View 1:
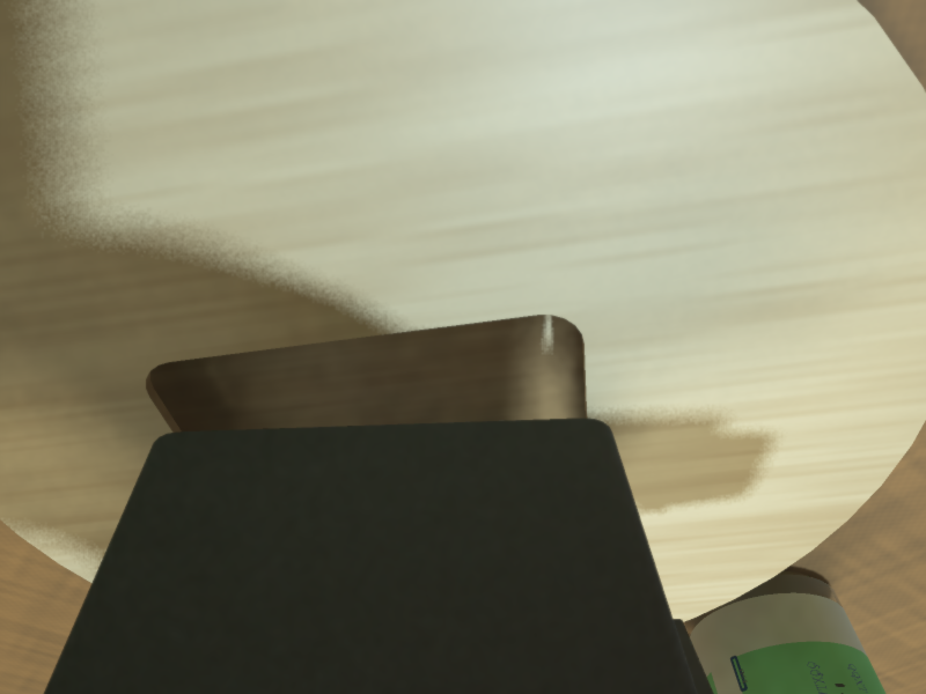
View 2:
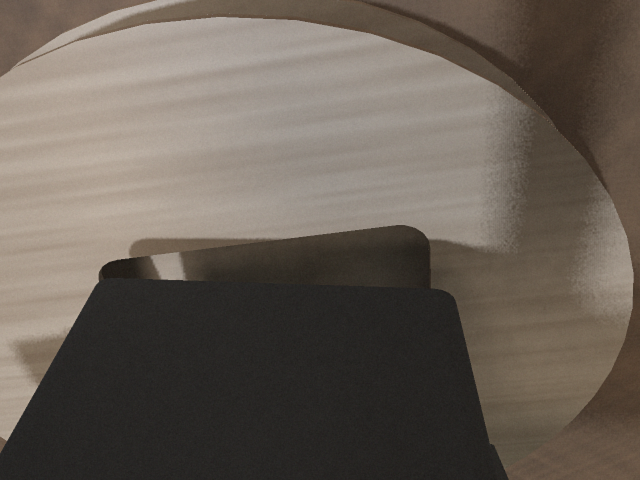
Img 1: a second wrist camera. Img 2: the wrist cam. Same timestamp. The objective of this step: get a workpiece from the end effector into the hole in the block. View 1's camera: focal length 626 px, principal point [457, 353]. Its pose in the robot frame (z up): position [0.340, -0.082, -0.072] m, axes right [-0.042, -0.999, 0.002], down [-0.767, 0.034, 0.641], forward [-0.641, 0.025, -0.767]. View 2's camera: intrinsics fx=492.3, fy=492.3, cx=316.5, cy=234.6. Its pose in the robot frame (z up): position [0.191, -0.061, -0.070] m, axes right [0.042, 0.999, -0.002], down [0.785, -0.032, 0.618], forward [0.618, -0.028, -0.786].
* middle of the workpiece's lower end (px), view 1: [398, 551]
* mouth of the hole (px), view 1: [398, 484]
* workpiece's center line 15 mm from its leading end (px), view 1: [394, 662]
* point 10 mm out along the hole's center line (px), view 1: [393, 544]
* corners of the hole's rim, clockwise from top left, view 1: [129, 367], [583, 308], [592, 569], [281, 596]
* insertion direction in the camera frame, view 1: [0.00, -0.64, 0.77]
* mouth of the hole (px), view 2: [286, 353]
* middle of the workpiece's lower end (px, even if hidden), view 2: [280, 387]
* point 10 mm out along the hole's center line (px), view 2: [283, 399]
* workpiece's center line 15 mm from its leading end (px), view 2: [270, 473]
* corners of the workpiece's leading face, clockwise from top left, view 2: [99, 277], [451, 289], [409, 465], [165, 454]
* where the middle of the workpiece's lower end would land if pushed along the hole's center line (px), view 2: [283, 344]
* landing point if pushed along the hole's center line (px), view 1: [402, 495]

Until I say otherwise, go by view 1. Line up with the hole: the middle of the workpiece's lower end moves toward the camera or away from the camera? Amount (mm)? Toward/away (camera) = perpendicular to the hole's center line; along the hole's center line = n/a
toward, 2.6 mm

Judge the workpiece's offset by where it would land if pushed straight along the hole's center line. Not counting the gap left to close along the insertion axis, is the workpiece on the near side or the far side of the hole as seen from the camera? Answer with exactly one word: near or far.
far

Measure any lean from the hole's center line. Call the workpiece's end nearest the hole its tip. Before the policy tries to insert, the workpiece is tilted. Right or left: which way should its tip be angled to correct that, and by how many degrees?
Right, 3 degrees

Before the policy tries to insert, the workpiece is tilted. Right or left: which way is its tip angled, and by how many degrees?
Left, 3 degrees

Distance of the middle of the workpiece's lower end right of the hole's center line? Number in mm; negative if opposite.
0.7

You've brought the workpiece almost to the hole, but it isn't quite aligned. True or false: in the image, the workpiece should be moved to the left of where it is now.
True

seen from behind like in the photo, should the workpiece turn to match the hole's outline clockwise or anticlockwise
anticlockwise

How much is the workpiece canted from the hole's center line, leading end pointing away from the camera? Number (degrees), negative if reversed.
1

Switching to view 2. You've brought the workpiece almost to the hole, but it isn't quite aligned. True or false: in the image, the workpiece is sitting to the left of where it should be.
True

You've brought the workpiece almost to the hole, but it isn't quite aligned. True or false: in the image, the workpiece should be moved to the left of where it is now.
False
